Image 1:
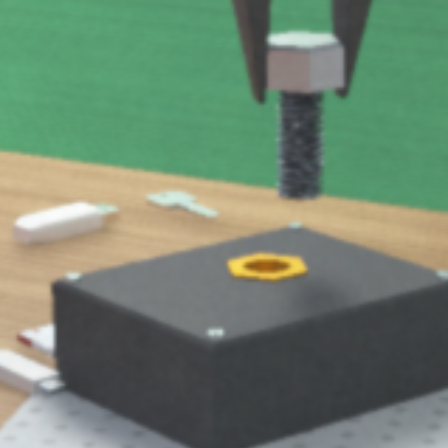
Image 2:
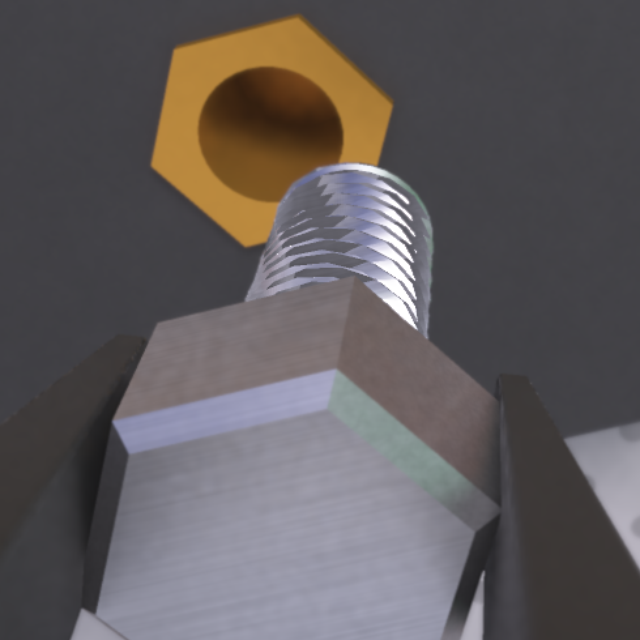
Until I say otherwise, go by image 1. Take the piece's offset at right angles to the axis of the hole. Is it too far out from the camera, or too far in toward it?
Too far out from the camera, 3.7 mm.
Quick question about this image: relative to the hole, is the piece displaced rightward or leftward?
It's displaced rightward.
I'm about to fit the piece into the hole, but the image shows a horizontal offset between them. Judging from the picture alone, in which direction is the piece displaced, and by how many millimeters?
Right, 11.0 mm.
